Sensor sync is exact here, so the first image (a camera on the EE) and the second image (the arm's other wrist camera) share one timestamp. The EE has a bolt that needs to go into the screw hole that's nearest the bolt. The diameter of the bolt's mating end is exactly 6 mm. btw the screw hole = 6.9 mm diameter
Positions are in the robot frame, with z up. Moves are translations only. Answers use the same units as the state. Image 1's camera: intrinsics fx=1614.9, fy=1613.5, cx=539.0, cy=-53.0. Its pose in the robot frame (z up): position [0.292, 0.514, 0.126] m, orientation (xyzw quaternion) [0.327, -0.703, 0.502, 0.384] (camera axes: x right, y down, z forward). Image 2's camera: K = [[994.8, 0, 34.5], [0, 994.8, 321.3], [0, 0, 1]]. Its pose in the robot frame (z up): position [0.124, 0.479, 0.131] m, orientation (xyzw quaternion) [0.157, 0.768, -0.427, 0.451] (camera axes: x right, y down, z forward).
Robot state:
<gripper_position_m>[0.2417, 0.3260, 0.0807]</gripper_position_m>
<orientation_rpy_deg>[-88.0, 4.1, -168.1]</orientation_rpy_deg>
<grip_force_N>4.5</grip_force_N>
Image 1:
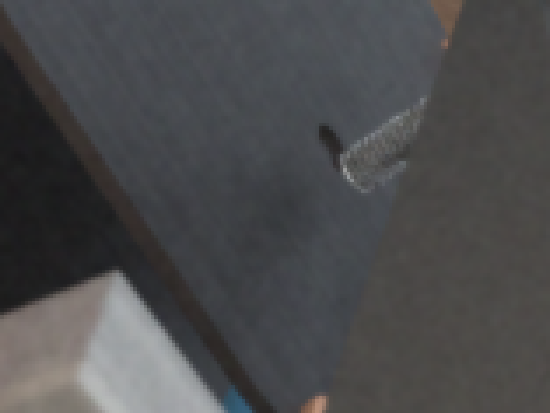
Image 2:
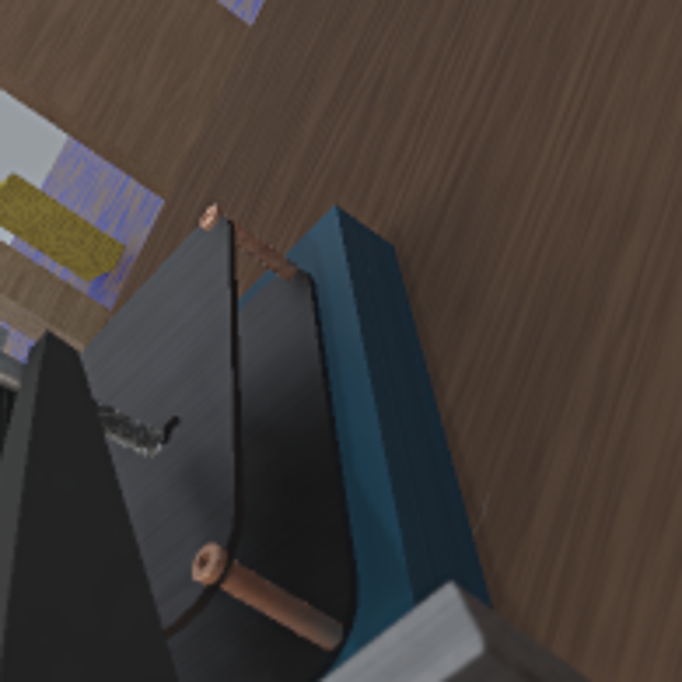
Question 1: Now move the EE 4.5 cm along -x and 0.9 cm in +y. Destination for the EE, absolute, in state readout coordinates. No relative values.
[0.1967, 0.3350, 0.0807]
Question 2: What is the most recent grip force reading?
4.5 N
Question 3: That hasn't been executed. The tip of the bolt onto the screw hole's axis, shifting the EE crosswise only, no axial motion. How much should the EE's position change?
[0.0017, -0.0090, 0.0000]
